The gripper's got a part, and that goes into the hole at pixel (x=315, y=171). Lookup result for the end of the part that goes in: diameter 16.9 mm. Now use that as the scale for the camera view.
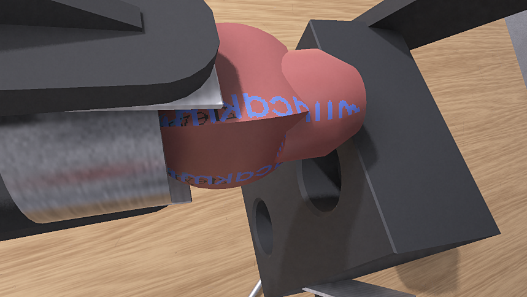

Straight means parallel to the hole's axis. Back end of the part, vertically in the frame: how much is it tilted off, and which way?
3°, down
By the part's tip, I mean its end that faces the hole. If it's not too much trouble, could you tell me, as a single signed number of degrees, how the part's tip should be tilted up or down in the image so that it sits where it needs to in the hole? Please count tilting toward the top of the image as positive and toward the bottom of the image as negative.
-3°
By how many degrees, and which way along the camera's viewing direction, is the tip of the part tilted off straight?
5° toward the camera
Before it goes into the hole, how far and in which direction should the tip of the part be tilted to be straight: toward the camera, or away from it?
5° away from the camera
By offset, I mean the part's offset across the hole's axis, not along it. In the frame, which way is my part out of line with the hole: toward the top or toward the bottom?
top
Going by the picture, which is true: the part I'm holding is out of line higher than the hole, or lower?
higher
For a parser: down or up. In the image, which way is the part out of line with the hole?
up
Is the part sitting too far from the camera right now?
No
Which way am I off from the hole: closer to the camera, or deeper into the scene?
Closer to the camera.
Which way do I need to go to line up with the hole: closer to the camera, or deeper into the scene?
Deeper into the scene.
